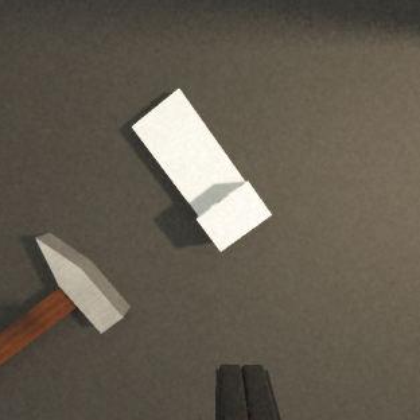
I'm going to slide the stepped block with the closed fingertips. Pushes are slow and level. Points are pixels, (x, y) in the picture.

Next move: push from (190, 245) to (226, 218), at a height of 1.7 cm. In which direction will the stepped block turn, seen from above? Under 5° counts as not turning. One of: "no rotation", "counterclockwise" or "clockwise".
counterclockwise

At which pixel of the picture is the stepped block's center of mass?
(210, 184)

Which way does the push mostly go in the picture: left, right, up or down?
right
